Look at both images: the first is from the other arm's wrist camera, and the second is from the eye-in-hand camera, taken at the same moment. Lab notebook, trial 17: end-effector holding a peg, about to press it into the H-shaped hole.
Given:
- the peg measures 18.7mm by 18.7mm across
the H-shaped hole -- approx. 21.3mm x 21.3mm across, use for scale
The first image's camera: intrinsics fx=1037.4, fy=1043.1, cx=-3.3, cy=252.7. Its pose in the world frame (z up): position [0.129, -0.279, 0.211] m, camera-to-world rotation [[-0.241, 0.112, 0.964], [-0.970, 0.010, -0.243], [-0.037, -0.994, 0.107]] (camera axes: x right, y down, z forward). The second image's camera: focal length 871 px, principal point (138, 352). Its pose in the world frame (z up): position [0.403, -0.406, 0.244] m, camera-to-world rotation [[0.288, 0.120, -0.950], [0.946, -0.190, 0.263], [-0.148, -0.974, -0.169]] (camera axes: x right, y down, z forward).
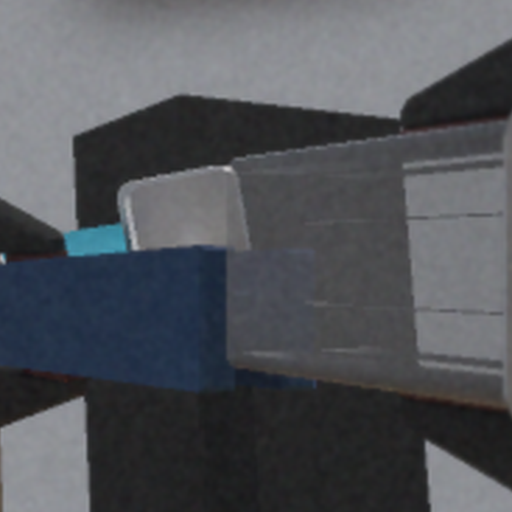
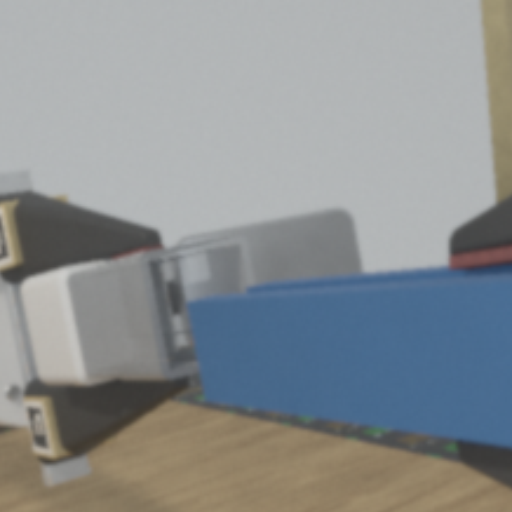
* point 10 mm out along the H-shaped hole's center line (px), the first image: (255, 262)
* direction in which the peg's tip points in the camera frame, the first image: [0.39, -0.04, -0.92]
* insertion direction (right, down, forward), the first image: [0.42, -0.01, -0.91]

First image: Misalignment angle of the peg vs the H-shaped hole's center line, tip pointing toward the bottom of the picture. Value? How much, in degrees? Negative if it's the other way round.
-2

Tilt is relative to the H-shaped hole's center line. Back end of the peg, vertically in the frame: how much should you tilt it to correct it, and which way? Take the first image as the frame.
2°, up

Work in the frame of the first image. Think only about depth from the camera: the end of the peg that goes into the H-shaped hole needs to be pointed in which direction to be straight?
Away from the camera

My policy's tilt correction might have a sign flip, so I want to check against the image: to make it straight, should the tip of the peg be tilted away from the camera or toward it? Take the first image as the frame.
The tip should be tilted away from the camera.
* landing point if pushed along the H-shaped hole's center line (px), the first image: (308, 322)
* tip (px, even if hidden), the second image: (237, 340)

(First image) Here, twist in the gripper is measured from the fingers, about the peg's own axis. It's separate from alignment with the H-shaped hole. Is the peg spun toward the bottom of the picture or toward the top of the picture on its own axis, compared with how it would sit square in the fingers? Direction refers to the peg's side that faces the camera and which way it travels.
up
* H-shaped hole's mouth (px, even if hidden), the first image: (308, 263)
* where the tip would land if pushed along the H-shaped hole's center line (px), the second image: (212, 341)
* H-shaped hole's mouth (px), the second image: (205, 305)
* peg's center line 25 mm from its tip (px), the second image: (317, 341)
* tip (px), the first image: (261, 318)
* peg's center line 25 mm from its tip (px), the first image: (159, 316)

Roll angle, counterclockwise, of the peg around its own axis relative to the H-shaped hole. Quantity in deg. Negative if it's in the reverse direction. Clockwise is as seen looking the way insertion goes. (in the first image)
1

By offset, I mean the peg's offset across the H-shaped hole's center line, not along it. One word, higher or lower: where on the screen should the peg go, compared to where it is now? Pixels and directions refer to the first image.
higher

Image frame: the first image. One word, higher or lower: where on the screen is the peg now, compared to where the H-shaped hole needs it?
lower

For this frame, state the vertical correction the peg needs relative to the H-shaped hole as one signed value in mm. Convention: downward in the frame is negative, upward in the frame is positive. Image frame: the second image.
+7.2 mm

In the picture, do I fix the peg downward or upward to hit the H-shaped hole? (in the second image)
Fix it upward in the picture.
